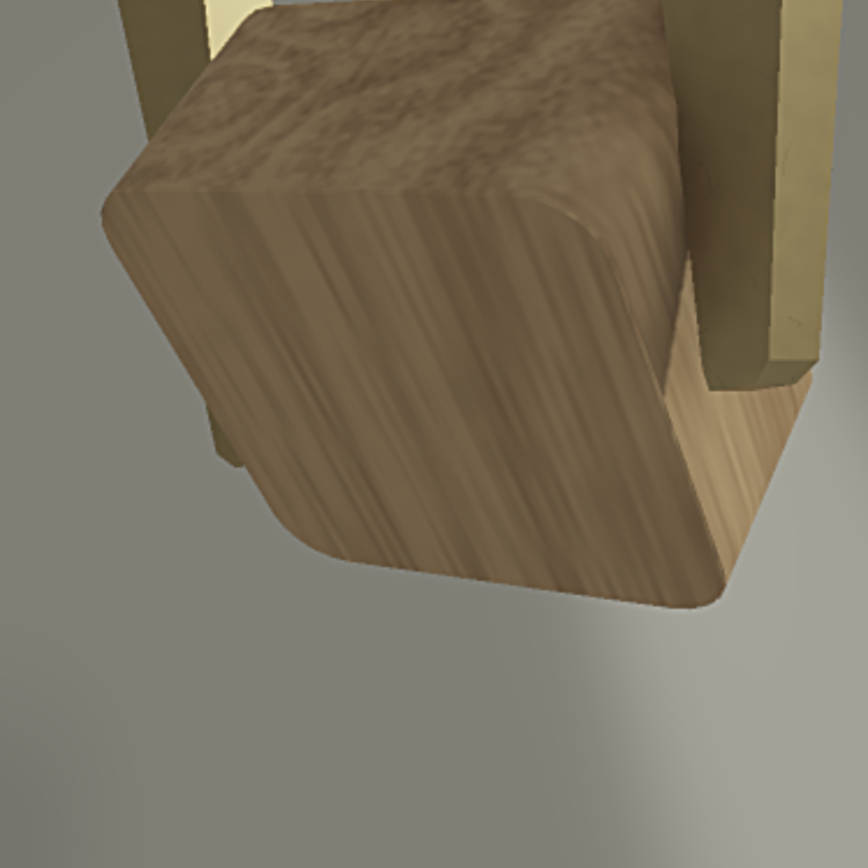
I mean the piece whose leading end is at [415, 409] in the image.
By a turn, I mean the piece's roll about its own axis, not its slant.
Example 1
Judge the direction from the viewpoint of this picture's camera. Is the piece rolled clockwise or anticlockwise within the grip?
clockwise
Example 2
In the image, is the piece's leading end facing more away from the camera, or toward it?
toward
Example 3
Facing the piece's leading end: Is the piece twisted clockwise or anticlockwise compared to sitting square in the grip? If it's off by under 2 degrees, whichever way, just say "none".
clockwise
